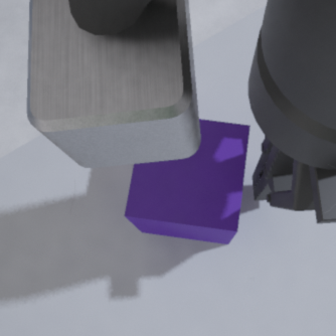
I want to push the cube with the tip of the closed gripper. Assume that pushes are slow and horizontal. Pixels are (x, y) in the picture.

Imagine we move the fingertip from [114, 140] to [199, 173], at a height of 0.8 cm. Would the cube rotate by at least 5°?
Yes.
